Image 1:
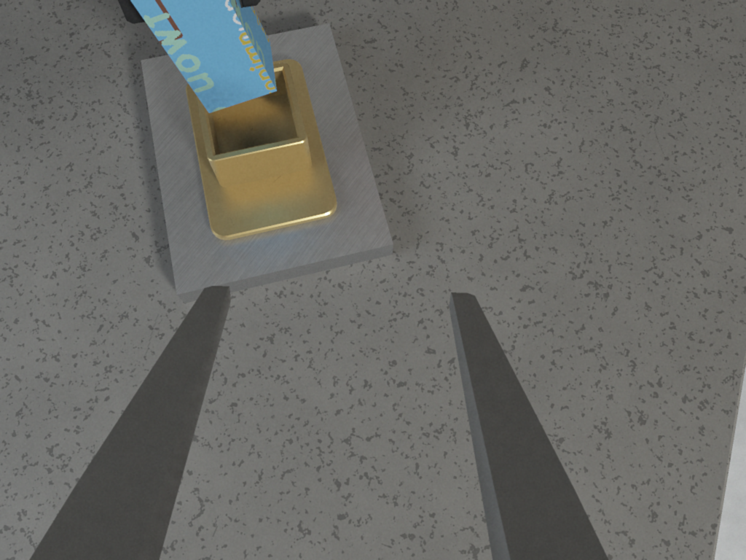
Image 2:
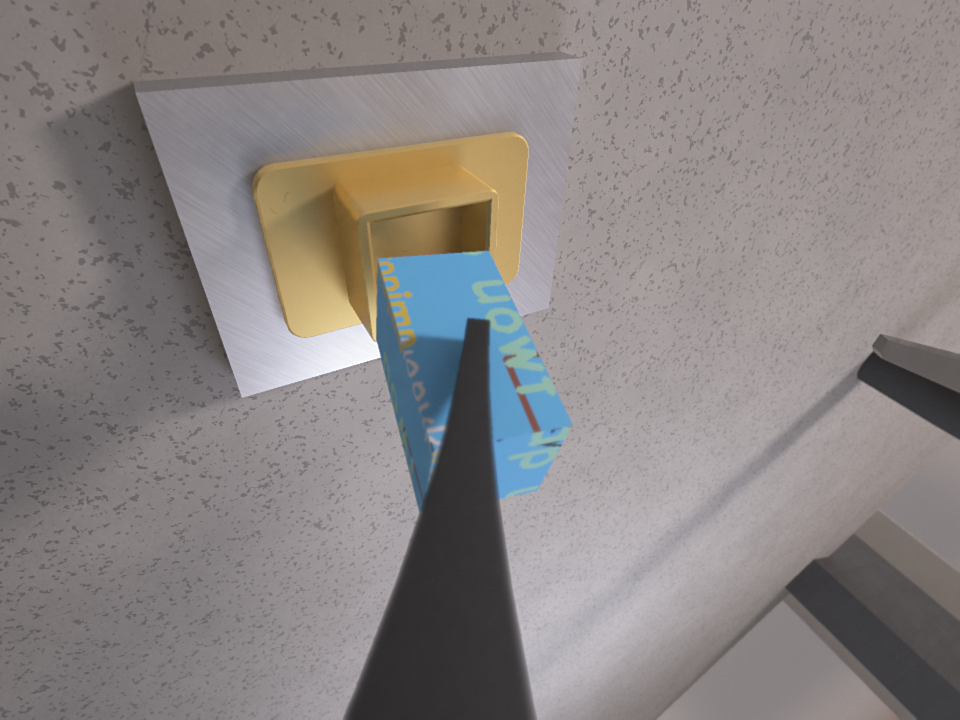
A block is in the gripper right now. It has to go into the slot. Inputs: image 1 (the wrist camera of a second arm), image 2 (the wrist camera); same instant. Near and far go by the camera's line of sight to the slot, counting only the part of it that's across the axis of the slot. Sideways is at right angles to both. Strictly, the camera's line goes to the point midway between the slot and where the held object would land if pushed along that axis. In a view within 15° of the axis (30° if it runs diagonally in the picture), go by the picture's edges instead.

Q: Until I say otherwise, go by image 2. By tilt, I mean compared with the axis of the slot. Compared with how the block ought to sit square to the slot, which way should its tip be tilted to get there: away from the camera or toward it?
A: Away from the camera
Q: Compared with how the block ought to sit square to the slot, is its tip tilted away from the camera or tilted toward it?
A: Toward it
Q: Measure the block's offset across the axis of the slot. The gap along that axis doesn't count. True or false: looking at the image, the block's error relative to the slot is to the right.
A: False
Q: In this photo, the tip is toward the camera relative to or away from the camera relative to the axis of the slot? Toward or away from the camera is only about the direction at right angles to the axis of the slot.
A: toward
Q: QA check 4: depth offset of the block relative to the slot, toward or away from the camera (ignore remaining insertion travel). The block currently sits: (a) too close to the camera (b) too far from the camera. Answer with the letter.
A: a
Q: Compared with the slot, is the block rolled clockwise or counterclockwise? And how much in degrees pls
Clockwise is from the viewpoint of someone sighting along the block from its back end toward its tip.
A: 3 degrees clockwise
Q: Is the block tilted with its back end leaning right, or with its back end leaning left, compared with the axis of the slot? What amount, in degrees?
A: 15 degrees left
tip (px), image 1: (240, 77)
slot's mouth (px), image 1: (249, 109)
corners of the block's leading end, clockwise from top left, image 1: (206, 64), (270, 42), (277, 91), (209, 113)
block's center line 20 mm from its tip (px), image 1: (217, 38)
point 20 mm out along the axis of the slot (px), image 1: (239, 78)
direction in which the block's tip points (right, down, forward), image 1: [0.24, 0.44, 0.87]
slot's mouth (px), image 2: (434, 269)
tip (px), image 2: (429, 296)
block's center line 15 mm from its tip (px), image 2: (443, 336)
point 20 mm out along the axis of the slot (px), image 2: (465, 303)
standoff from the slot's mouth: 12.5 mm
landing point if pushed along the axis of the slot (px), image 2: (411, 275)
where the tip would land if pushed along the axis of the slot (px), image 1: (246, 96)
